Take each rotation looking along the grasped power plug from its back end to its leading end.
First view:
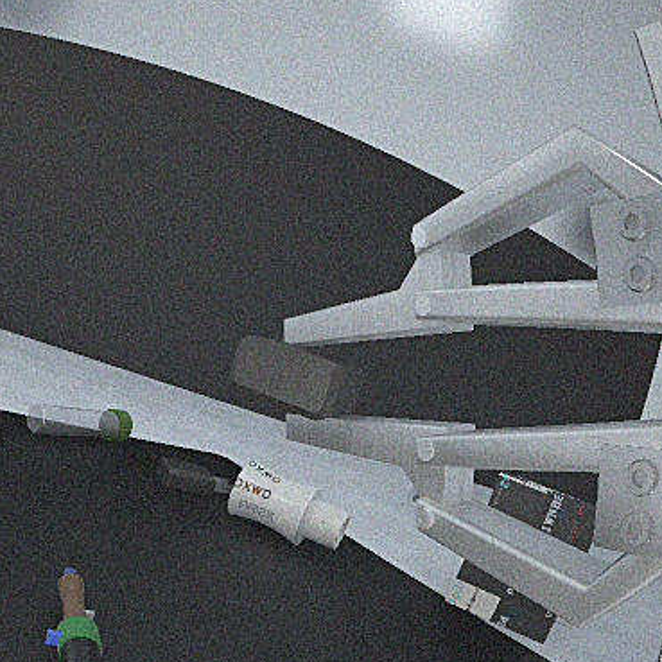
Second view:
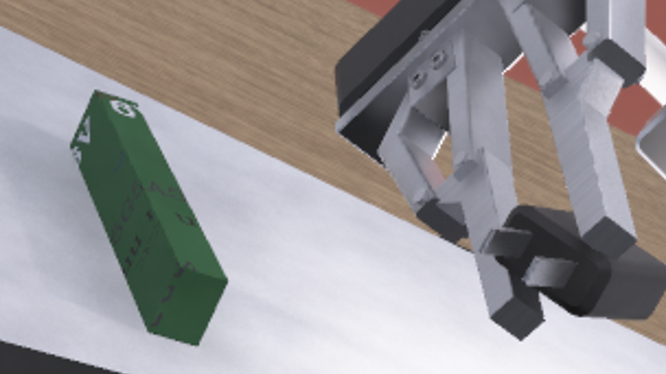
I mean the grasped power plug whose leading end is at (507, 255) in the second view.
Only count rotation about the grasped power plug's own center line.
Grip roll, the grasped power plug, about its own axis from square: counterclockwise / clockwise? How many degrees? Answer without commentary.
19.8° clockwise
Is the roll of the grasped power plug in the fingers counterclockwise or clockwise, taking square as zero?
clockwise
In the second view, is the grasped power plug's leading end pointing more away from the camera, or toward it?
toward
